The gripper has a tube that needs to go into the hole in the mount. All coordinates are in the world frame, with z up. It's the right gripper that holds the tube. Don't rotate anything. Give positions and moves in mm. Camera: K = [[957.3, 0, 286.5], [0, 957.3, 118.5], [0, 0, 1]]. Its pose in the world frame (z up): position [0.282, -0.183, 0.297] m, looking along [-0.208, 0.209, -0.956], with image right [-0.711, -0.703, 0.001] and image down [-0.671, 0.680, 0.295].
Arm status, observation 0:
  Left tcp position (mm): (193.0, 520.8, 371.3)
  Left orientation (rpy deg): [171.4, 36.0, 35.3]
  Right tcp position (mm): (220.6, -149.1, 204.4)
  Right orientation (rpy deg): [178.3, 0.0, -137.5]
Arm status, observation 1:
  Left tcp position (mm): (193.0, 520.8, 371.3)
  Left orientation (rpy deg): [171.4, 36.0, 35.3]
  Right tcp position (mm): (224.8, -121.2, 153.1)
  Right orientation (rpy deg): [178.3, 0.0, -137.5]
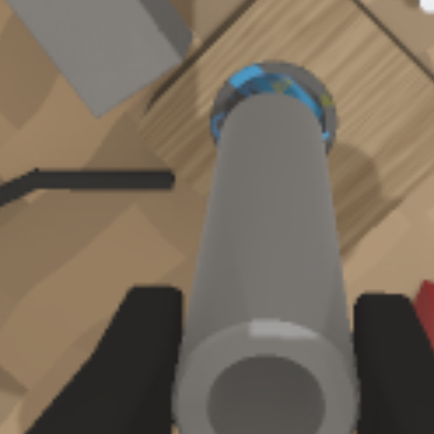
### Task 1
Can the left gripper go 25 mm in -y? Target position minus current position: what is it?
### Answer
(0.0, -25.0, 0.0)

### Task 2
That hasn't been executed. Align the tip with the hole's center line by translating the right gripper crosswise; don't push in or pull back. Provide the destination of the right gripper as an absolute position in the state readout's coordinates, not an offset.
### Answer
(223.9, -120.6, 153.1)
